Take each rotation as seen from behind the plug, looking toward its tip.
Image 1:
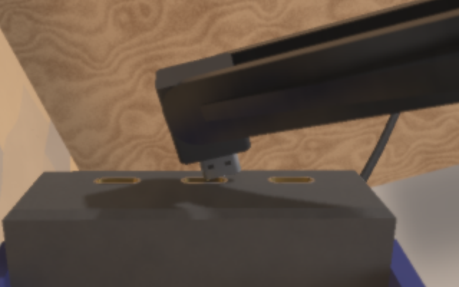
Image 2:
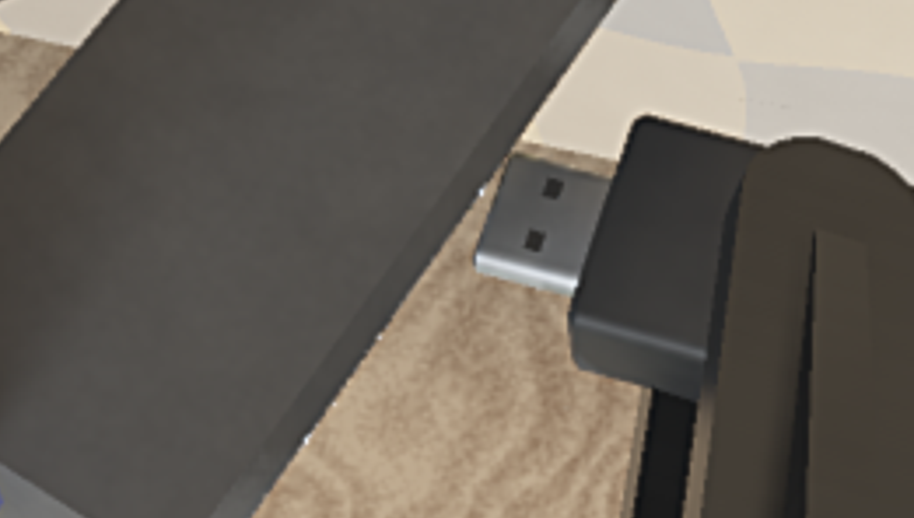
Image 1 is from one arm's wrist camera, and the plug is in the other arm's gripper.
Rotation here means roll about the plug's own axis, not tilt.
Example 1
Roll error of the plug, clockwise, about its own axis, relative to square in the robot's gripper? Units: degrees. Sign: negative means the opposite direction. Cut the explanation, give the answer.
-22
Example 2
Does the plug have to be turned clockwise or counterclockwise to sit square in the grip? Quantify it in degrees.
clockwise, 22°
